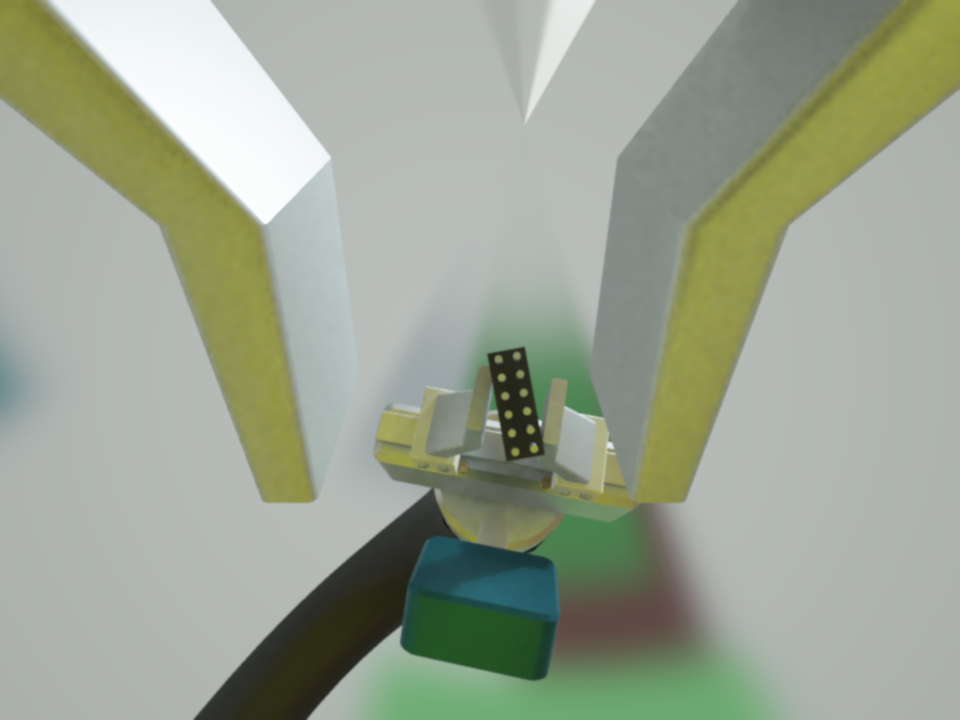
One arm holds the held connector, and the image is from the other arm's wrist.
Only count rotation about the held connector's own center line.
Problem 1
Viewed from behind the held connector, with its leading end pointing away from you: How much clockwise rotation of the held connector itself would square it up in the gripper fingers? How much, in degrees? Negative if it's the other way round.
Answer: -20
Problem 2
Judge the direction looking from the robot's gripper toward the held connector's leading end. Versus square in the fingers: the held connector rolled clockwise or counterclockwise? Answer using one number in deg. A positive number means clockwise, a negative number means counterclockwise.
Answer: 20
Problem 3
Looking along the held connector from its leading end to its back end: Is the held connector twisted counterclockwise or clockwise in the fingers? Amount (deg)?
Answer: Counterclockwise, 20 deg
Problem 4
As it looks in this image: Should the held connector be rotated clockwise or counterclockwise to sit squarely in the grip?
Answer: Clockwise
